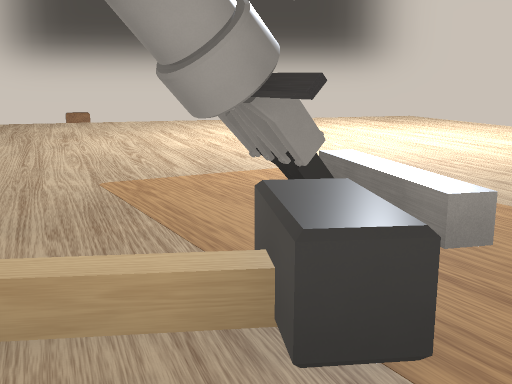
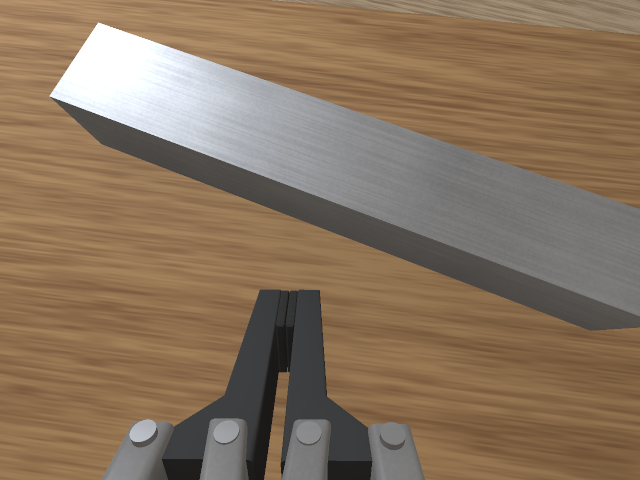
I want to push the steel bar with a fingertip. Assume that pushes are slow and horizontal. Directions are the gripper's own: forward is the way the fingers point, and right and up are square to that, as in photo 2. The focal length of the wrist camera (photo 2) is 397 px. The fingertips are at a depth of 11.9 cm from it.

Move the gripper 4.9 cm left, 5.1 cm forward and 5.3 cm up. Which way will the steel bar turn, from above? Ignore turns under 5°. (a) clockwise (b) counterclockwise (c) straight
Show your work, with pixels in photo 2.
The push goes from (290, 313) to (156, 99).
In photo 2, it goes mostly up.
The center of mass is at (346, 177).
The push's line passes left of the center of mass.
Pushing up, left of the center of mass, turns it clockwise.
Answer: a
